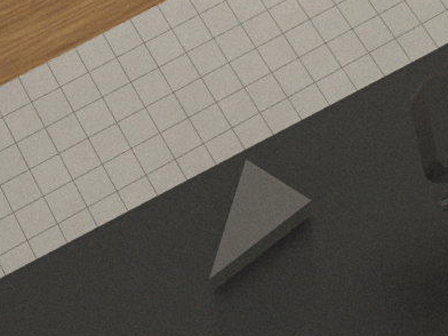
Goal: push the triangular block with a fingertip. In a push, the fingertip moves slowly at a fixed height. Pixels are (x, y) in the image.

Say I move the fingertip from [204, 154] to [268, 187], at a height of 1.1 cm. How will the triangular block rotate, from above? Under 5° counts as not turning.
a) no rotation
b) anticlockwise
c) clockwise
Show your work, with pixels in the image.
In the image, it goes mostly right.
The center of mass is at [257, 219].
The push's line passes above the center of mass.
Pushing right, above the center of mass, turns it clockwise.
Answer: c
